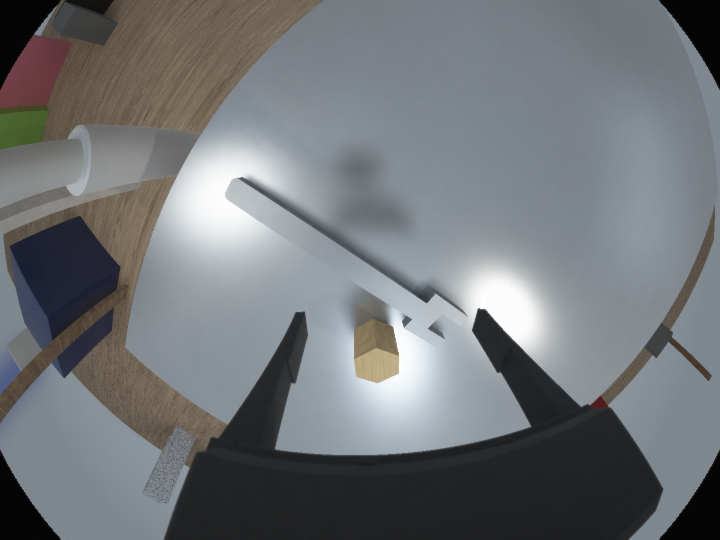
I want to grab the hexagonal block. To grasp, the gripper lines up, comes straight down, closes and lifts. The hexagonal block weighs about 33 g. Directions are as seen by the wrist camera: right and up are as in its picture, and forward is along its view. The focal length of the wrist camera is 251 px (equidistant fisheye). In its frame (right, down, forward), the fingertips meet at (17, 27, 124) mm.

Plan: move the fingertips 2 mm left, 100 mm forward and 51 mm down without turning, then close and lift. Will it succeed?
Yes.

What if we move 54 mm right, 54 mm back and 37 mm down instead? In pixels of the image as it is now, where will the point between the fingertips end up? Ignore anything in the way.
(535, 426)

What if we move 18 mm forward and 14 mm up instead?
(390, 292)

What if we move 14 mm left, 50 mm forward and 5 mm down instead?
(364, 315)

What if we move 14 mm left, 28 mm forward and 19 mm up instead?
(365, 282)
